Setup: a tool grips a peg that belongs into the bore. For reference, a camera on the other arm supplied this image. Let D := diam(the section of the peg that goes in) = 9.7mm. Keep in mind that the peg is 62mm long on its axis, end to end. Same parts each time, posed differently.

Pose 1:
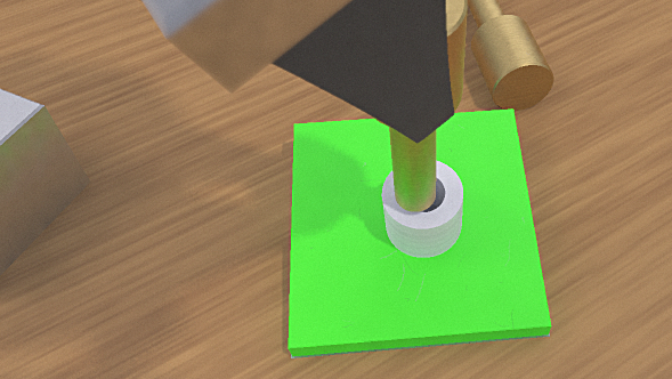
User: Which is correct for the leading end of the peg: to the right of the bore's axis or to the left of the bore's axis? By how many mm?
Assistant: left, 1.7 mm
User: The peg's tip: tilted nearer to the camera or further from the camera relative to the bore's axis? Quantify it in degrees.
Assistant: 0 degrees
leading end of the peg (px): [415, 193]

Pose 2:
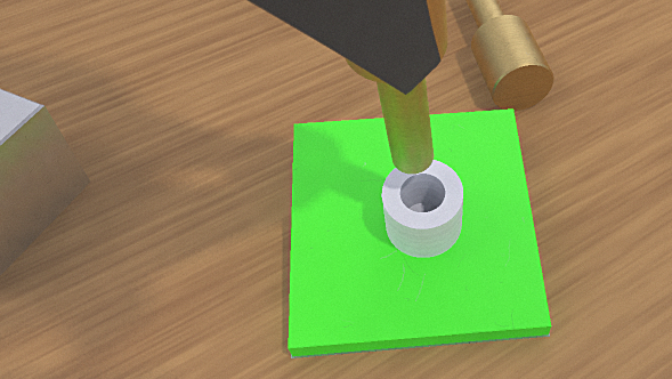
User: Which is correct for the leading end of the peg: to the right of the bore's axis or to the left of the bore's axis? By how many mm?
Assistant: left, 1.9 mm
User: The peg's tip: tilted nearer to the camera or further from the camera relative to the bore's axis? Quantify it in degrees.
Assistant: further, 1 degree
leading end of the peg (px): [412, 156]
